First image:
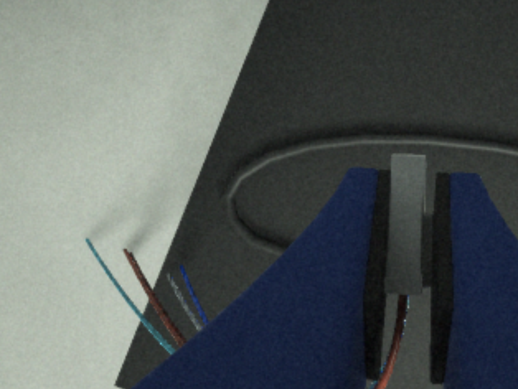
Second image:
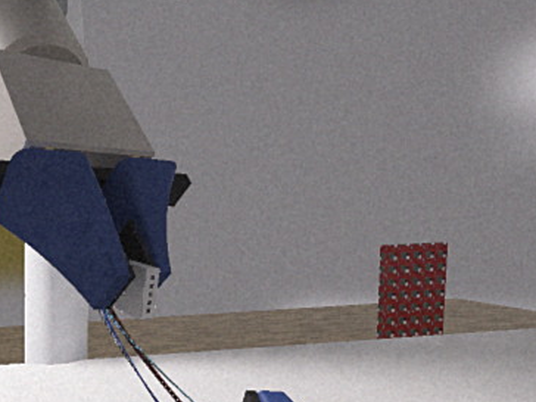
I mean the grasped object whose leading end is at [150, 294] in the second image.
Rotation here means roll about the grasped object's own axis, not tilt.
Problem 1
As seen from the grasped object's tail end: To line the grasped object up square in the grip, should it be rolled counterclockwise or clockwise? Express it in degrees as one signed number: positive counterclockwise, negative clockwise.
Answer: -3
